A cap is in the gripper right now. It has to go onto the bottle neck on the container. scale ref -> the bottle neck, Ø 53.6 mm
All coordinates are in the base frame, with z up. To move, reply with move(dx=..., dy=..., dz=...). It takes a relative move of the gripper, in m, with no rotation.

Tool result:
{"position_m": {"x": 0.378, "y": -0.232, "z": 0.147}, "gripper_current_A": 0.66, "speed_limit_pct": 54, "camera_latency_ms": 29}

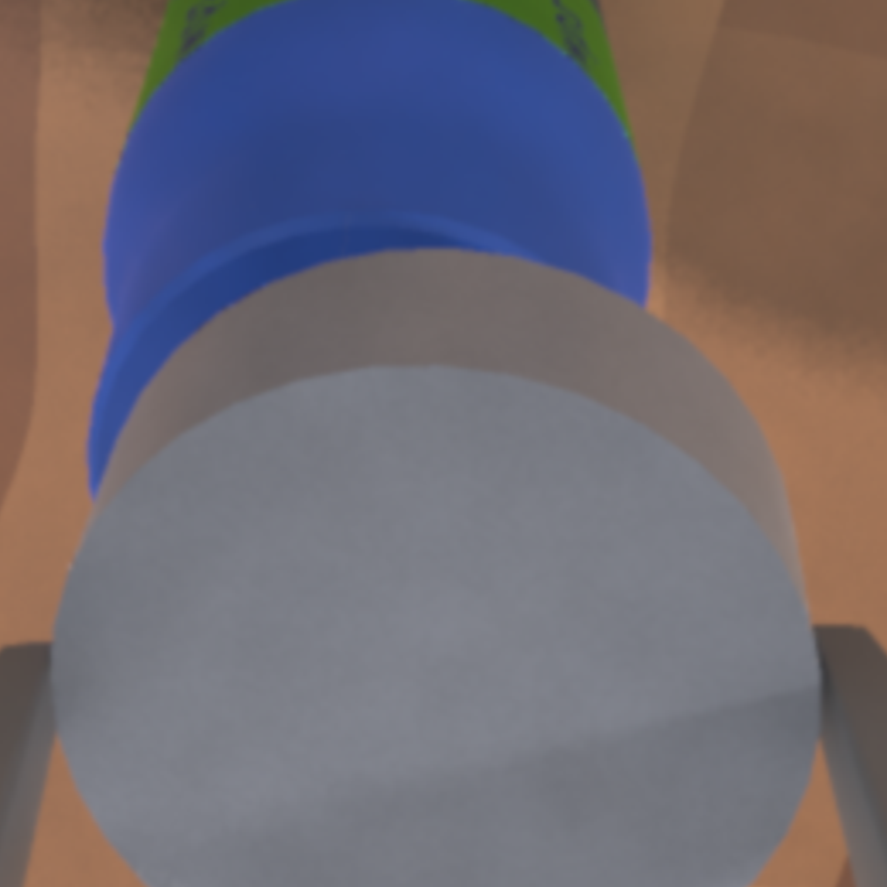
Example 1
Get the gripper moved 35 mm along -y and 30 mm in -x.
move(dx=-0.030, dy=-0.035, dz=0.000)
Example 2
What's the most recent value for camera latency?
29 ms
